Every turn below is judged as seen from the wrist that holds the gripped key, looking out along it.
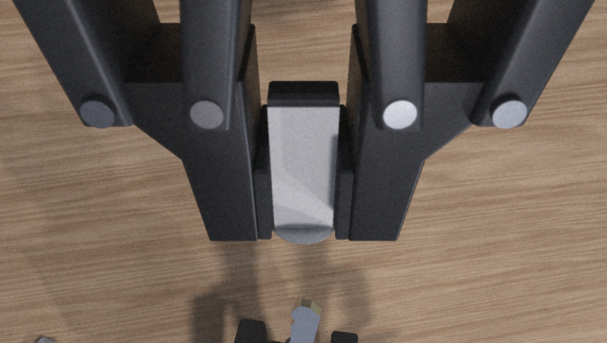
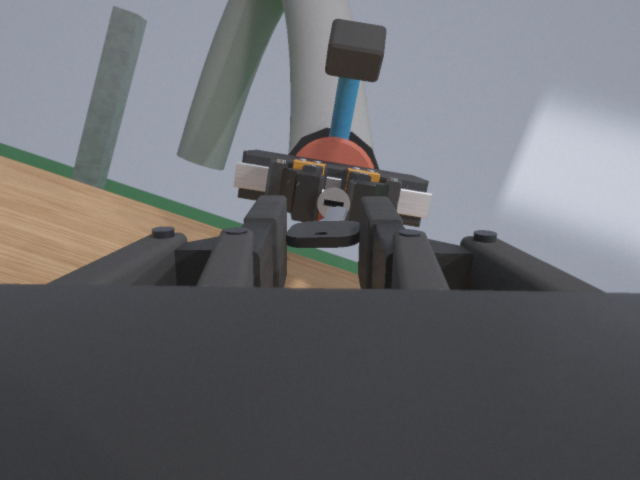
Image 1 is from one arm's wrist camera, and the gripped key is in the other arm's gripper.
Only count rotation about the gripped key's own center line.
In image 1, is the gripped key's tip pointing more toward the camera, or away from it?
toward
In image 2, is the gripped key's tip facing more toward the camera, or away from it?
away
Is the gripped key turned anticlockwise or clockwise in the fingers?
anticlockwise
